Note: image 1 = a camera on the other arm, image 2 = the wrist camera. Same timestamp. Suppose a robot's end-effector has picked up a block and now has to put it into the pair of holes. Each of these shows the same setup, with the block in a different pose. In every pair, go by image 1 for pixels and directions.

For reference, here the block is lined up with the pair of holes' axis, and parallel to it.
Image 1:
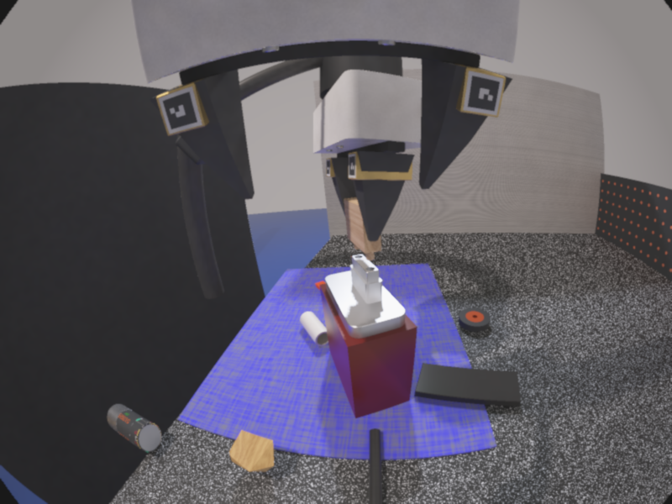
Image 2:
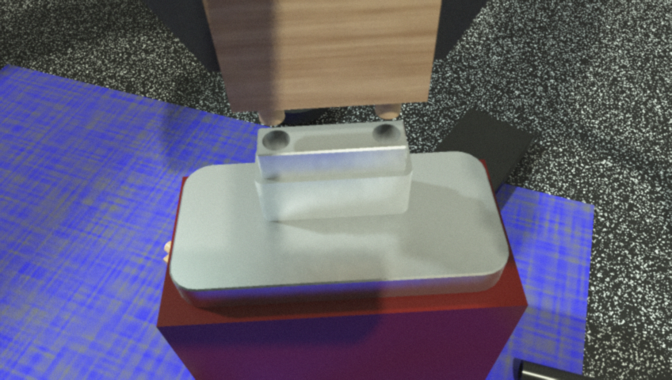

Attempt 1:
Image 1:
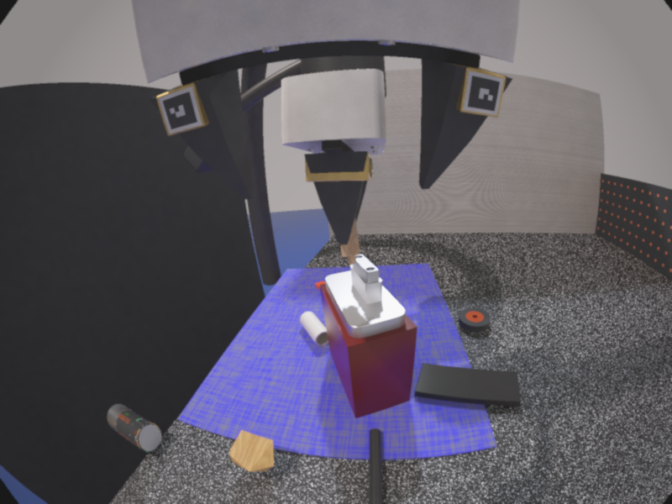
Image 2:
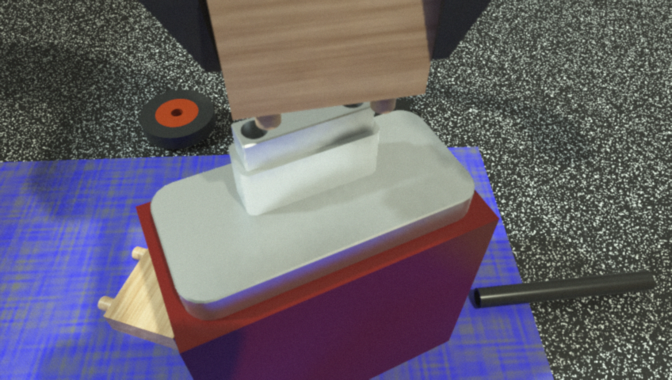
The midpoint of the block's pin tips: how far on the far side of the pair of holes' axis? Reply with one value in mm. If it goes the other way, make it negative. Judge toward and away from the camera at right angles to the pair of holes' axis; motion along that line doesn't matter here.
-4.8
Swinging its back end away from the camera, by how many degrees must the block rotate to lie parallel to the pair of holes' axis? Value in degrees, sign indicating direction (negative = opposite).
-1

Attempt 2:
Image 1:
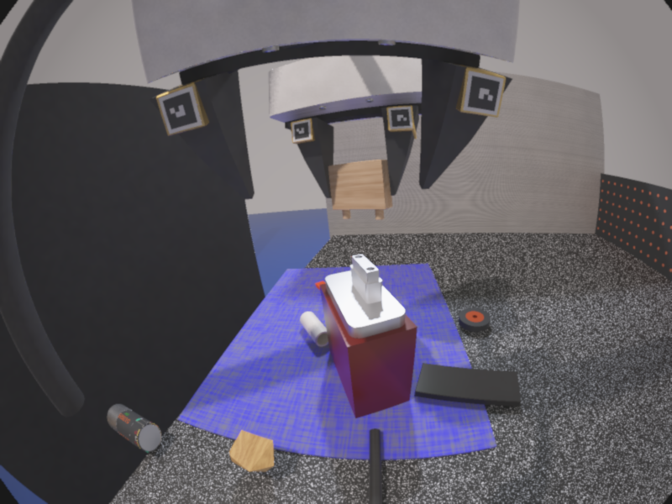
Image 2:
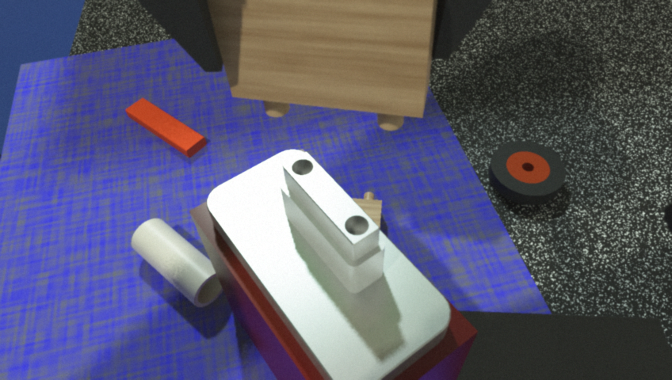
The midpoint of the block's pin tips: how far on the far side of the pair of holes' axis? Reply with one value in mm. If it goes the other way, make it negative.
-5.2
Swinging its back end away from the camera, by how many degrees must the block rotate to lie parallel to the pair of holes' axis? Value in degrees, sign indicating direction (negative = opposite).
-2

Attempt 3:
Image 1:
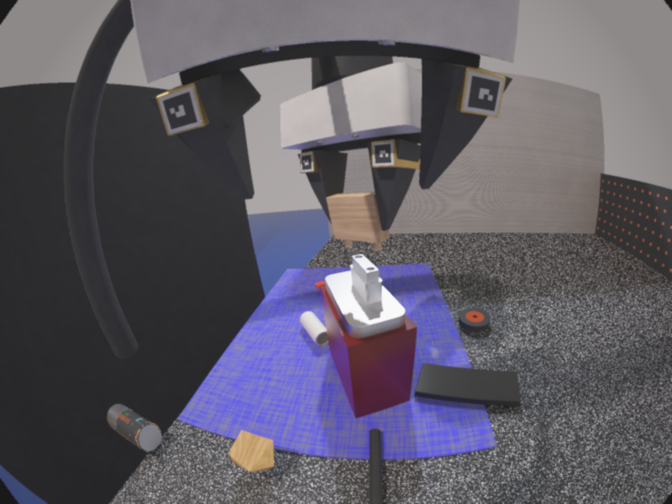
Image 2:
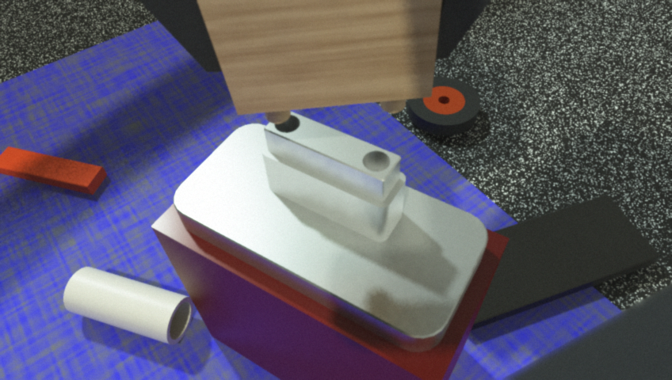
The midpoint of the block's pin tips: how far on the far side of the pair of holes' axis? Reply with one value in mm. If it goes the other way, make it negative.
-3.3
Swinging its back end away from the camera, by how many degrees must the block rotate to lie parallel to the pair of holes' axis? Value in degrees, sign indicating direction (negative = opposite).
2

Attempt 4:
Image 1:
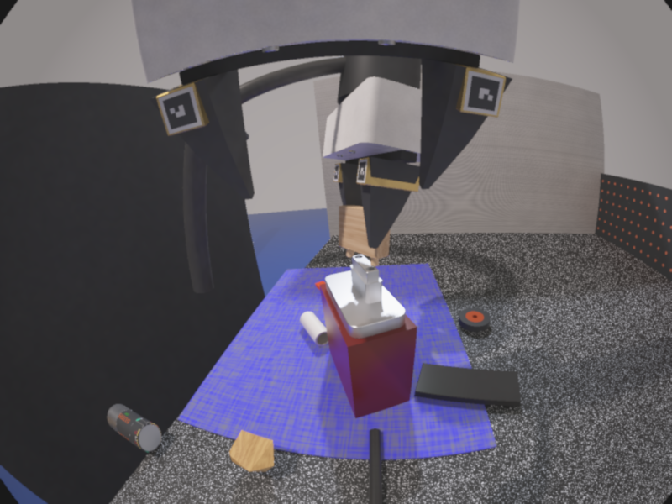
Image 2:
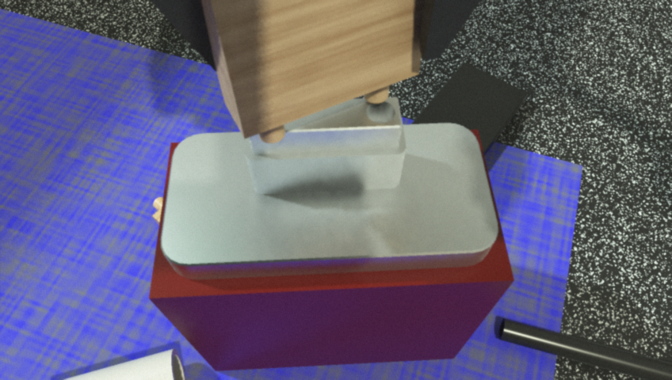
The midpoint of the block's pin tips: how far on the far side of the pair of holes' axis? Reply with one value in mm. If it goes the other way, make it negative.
-1.0
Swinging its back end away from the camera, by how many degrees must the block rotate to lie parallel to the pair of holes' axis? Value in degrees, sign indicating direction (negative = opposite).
-3
